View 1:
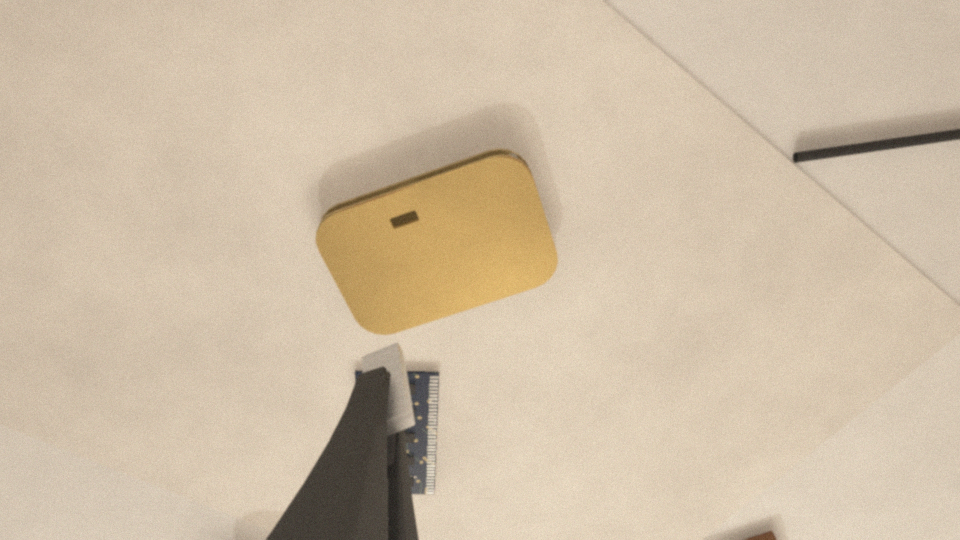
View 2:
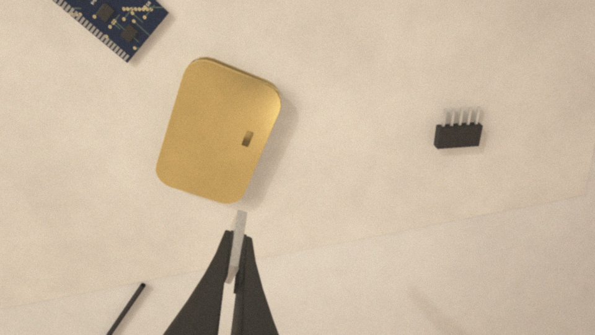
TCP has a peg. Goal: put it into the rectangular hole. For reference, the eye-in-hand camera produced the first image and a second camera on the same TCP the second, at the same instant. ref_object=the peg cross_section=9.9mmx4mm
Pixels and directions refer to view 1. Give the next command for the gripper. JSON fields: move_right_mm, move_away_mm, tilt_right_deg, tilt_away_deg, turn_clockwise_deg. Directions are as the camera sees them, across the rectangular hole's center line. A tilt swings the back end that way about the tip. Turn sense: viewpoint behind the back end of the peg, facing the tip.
{"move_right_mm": 1.6, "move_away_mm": -0.8, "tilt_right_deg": -7, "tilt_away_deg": 4, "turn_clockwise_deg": 0}
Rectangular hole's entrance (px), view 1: (404, 219)
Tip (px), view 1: (382, 355)
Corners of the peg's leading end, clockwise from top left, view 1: (360, 356), (397, 341), (404, 354), (367, 369)
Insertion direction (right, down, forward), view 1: [-0.06, -0.49, 0.87]
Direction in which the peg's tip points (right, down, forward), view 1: [-0.19, -0.44, 0.88]
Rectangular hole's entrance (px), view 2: (247, 138)
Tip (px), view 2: (238, 219)
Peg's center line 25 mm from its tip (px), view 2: (230, 269)
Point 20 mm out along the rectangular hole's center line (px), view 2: (245, 154)
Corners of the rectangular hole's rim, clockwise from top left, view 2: (247, 129), (254, 132), (248, 147), (241, 144)
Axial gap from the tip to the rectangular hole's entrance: 82.2 mm
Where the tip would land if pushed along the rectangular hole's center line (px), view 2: (248, 136)
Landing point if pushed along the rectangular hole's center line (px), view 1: (399, 221)
